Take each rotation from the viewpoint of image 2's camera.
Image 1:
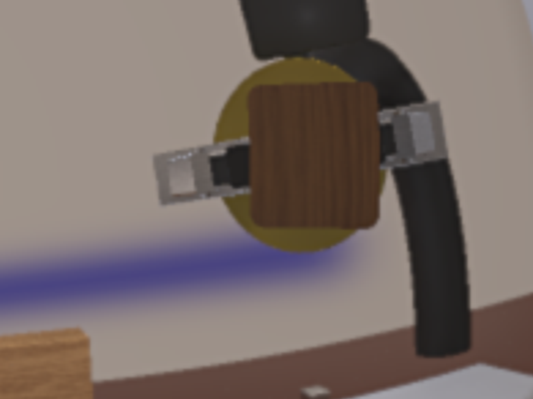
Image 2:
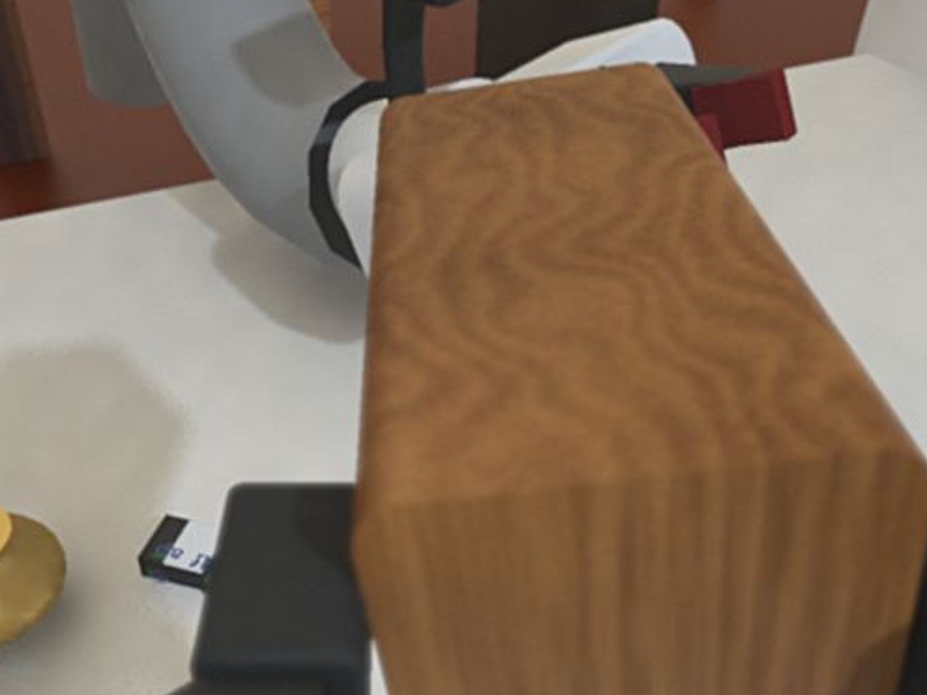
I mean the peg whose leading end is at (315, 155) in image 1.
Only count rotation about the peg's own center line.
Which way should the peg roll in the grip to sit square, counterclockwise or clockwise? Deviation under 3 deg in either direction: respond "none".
clockwise
